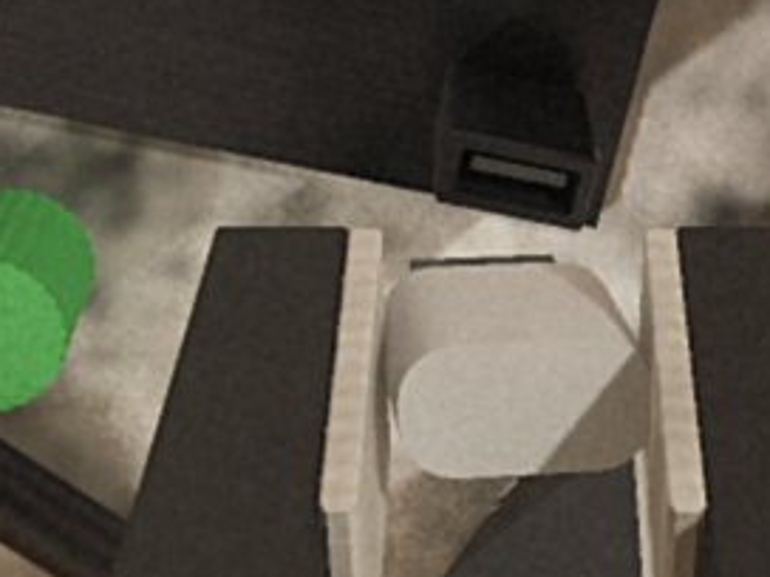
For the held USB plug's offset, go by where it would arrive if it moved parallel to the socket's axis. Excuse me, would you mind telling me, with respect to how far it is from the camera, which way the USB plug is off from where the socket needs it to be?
Too near the camera

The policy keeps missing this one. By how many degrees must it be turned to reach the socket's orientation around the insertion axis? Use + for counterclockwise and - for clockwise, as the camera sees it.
-14°

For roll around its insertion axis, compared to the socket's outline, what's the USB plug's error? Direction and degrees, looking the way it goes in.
Counterclockwise 14°

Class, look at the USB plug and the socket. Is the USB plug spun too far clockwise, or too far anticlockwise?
anticlockwise

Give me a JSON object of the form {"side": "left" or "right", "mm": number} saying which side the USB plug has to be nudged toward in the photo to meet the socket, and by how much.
{"side": "right", "mm": 4}

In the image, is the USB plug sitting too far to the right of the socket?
No

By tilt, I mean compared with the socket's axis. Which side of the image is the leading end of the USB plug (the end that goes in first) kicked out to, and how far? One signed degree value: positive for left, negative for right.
5°

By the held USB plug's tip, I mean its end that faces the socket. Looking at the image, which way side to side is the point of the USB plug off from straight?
Left

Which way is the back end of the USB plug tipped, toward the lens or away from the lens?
Toward the lens
